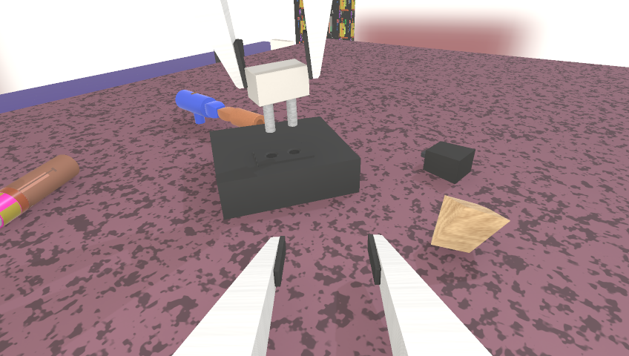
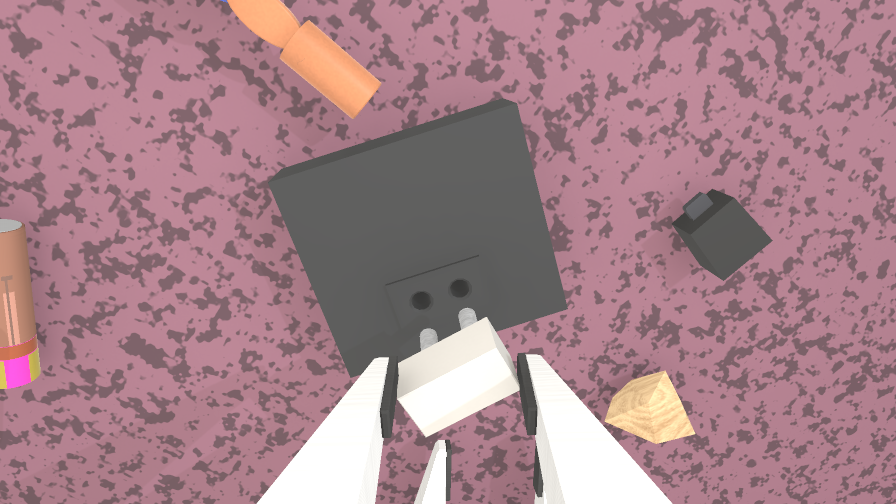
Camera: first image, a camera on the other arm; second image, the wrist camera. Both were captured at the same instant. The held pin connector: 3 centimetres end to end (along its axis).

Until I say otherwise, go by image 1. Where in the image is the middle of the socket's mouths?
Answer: (283, 152)

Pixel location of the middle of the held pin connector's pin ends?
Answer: (281, 127)

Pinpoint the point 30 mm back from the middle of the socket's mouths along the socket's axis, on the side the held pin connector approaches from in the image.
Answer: (278, 96)

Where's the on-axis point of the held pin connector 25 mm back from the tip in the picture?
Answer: (277, 77)

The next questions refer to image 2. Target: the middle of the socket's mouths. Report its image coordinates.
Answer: (440, 295)

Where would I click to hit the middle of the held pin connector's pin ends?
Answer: (447, 325)

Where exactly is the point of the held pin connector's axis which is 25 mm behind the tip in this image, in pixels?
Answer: (457, 381)

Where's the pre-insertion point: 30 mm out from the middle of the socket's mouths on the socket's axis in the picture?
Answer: (451, 344)

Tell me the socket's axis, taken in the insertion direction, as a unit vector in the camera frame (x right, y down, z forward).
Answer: [-0.10, -0.33, 0.94]

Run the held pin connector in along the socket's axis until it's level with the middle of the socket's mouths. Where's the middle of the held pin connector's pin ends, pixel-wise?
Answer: (442, 303)

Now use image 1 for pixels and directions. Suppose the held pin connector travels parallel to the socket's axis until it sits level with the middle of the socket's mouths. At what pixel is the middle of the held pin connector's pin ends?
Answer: (283, 154)

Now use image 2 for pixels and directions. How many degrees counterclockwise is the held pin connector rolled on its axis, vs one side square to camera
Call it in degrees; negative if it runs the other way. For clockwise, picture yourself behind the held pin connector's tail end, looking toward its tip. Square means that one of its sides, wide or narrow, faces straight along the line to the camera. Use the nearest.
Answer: +20

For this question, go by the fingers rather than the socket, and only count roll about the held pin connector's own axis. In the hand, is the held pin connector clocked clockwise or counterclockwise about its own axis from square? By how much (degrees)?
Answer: counterclockwise, 27°

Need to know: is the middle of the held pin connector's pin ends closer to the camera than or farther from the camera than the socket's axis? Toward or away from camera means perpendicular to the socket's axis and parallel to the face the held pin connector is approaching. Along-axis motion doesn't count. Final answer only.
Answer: farther

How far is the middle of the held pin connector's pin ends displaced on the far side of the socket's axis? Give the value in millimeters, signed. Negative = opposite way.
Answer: +2.4

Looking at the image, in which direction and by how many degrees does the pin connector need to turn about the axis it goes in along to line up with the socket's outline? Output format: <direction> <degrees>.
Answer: clockwise 12

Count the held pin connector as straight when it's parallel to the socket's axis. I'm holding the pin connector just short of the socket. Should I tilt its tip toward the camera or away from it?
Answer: Away from the camera.

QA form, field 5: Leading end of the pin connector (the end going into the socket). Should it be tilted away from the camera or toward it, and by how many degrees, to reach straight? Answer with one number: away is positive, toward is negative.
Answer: 4°

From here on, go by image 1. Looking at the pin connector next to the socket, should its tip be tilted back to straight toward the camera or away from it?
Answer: Its tip should be tilted back toward the camera.
